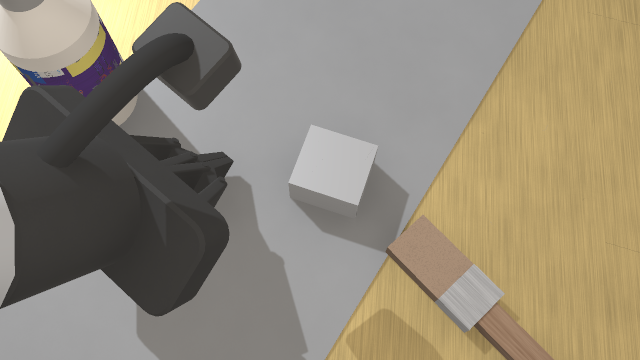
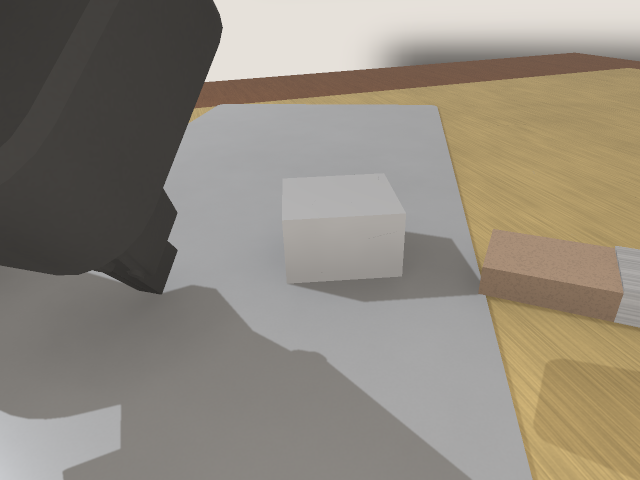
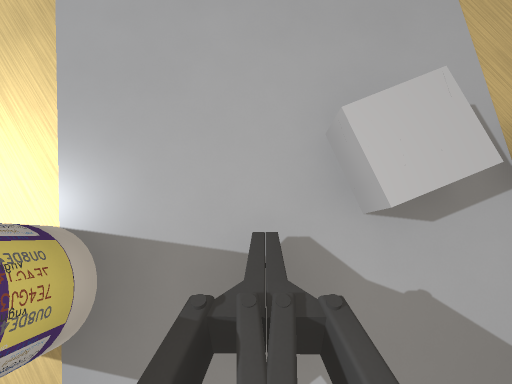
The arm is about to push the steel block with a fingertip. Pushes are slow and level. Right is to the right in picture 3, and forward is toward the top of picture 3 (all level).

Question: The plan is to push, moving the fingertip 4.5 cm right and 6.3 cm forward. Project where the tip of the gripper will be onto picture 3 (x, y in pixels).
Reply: (357, 115)

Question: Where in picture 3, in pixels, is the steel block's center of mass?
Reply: (401, 145)

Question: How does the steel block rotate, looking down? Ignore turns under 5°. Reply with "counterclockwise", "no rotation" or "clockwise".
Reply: clockwise

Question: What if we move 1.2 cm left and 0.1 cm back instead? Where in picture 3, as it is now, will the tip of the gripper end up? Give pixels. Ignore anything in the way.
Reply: (238, 250)
